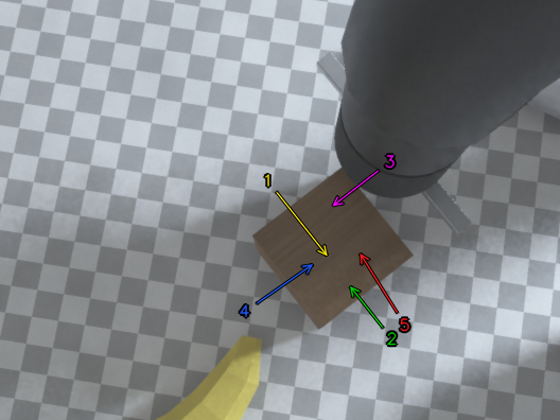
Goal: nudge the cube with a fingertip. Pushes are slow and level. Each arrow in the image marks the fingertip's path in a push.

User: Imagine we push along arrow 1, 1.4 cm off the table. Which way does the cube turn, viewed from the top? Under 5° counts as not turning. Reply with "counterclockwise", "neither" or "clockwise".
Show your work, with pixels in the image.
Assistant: The push goes from (276, 192) to (326, 254).
In the image, it goes mostly down.
The center of mass is at (329, 252). Projected to the push's height, it's at (328, 256).
The push's line passes through the center of mass.
Pushing down, through the center of mass, slides it with almost no turn.
Answer: neither
